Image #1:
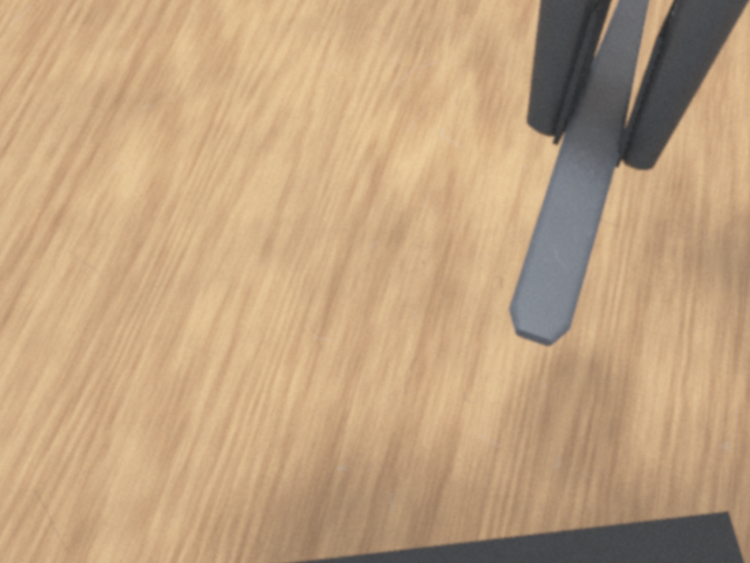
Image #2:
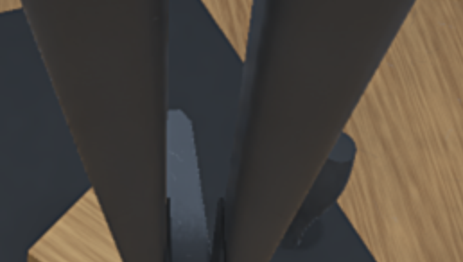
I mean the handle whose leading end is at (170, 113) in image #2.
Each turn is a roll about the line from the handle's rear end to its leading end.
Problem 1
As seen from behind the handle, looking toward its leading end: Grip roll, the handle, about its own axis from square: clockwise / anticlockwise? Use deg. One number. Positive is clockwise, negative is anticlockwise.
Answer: -3
